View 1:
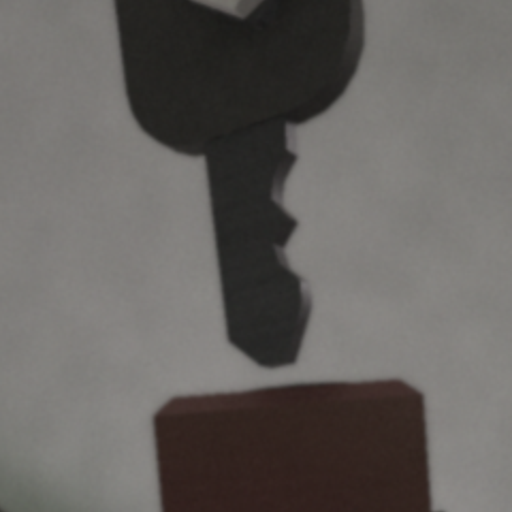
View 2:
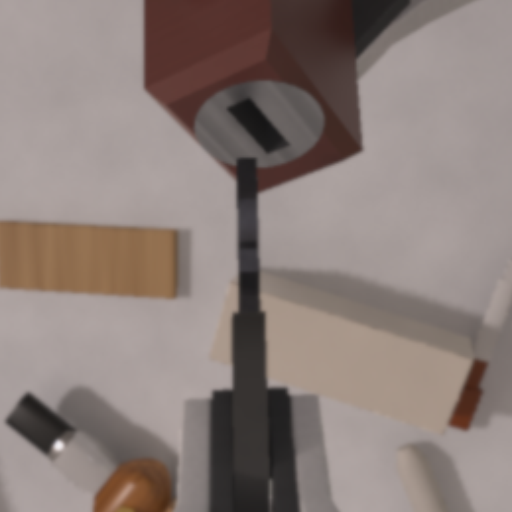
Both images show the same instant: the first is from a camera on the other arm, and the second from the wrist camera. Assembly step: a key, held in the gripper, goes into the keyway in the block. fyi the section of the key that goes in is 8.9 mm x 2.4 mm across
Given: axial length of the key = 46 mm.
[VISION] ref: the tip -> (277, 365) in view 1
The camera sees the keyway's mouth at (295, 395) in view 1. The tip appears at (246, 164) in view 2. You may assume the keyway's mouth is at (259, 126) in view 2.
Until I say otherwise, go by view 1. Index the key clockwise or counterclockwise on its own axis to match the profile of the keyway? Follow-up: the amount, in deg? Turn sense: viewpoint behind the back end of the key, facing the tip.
29 degrees counterclockwise
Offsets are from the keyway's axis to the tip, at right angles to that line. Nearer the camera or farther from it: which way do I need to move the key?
Nearer the camera.
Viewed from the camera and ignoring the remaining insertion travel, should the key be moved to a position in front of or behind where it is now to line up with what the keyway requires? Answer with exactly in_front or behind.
in_front
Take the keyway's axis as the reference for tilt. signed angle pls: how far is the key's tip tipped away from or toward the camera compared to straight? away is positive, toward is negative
-2°
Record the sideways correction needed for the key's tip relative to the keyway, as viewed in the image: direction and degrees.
Left, 2°
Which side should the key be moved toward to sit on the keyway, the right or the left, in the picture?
right
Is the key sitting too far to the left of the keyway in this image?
Yes
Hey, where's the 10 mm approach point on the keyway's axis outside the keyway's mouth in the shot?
(287, 285)
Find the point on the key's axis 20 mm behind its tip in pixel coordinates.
(251, 151)
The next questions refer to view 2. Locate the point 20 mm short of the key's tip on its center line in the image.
(250, 323)
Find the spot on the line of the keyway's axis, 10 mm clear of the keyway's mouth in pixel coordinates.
(262, 201)
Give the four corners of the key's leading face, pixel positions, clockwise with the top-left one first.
(236, 158), (256, 157), (257, 170), (237, 171)
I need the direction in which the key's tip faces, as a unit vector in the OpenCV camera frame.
[-0.01, -0.97, 0.25]
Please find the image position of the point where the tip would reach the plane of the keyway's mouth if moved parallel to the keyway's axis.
(246, 140)
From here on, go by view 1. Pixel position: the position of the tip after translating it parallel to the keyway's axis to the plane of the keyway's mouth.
(280, 399)
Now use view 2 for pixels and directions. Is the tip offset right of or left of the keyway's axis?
Left
